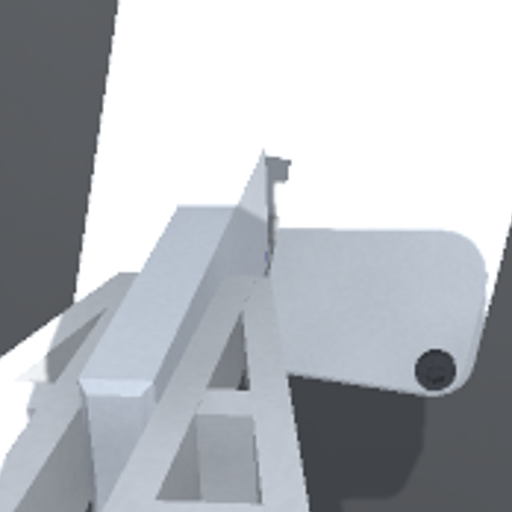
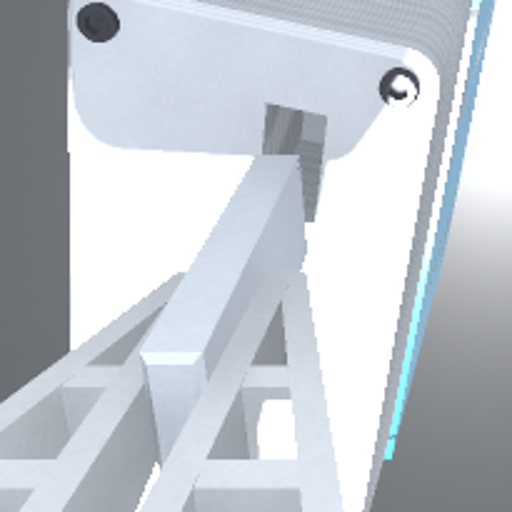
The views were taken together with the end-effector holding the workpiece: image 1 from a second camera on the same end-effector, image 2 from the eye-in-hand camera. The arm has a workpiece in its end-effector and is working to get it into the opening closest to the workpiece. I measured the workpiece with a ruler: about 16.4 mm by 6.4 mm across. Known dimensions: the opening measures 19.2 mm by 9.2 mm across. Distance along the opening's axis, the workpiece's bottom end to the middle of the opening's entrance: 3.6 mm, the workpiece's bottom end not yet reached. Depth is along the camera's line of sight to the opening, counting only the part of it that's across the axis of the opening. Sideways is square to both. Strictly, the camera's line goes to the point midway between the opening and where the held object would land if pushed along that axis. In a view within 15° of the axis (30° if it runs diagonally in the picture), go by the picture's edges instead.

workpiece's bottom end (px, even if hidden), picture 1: (243, 199)
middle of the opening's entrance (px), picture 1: (243, 220)
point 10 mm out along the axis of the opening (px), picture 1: (233, 253)
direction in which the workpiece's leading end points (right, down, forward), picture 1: [0.00, -0.36, 0.93]
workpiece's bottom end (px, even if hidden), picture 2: (283, 202)
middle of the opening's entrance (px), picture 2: (291, 165)
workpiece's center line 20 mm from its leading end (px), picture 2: (250, 271)
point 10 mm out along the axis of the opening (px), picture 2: (270, 199)
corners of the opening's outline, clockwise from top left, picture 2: (266, 102), (327, 116), (314, 223), (256, 211)
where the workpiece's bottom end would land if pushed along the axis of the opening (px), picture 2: (290, 190)
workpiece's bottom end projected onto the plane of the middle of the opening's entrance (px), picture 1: (246, 188)

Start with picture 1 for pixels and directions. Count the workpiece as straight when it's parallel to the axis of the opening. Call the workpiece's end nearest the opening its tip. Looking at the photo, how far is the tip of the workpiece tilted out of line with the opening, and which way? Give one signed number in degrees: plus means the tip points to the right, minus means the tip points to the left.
3.8°

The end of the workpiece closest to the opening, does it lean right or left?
It leans right.

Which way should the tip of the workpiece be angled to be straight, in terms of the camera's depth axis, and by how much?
Away from the camera, 5.7°

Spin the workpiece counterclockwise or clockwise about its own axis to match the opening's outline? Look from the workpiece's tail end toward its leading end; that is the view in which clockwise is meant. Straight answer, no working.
clockwise

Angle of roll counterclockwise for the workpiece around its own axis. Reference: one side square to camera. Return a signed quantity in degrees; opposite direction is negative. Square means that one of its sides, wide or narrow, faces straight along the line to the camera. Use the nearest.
24.1

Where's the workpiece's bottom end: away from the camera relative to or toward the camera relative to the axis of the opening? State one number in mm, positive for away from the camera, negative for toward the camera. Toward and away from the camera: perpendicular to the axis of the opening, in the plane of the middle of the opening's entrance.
-4.4
